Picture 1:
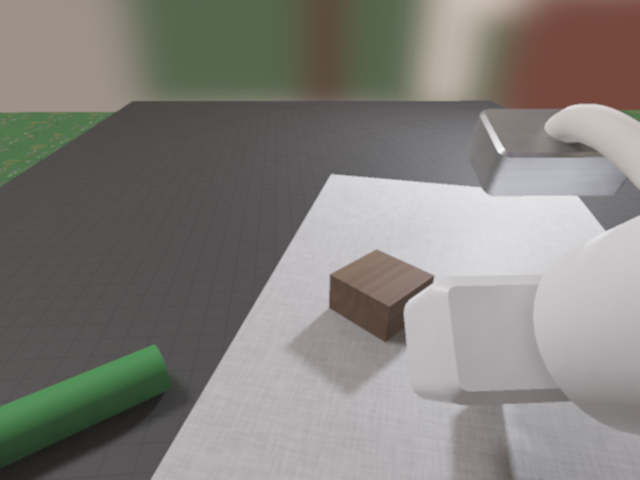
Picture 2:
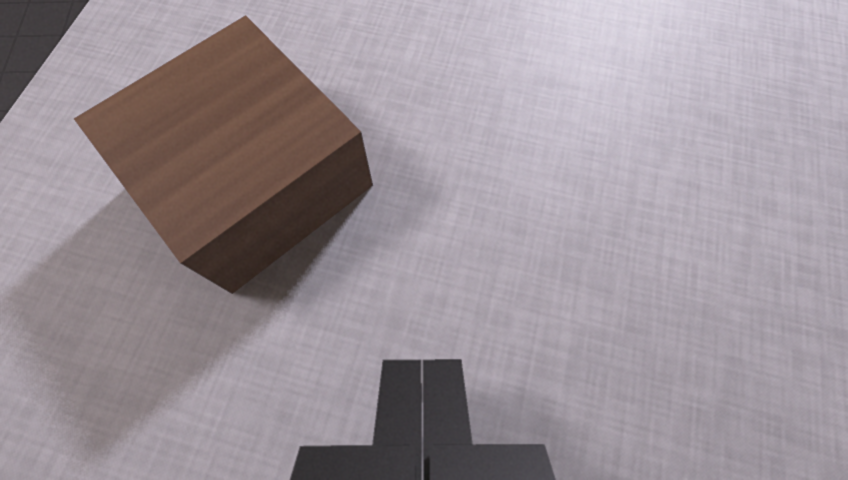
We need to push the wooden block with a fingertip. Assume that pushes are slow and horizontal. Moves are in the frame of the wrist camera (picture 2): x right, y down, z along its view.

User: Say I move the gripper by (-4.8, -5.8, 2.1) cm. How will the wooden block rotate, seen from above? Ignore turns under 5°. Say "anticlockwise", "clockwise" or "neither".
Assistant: neither
